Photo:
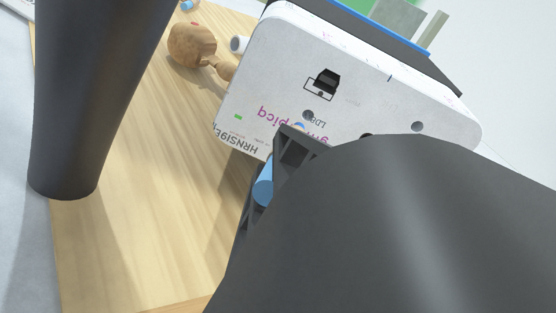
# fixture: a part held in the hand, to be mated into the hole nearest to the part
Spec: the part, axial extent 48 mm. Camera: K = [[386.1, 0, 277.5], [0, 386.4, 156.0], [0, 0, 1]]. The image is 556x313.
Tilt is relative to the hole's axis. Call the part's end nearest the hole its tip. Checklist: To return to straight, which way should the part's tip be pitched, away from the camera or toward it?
The tip should be pitched 5° toward the camera.

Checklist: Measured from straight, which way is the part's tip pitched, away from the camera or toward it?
The tip is pitched 5° away from the camera.

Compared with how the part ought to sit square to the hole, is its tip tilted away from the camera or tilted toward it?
Away from the camera

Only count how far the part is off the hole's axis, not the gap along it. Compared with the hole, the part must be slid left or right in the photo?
Right

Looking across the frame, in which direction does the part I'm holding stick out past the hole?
To the left.

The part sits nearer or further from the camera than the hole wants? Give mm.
Nearer, 1.3 mm.

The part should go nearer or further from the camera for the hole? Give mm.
Further, 1.3 mm.

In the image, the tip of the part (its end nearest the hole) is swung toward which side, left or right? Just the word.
right

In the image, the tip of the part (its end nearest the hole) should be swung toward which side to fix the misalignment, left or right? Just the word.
left

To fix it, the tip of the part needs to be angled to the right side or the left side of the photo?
It needs to be angled to the left side.
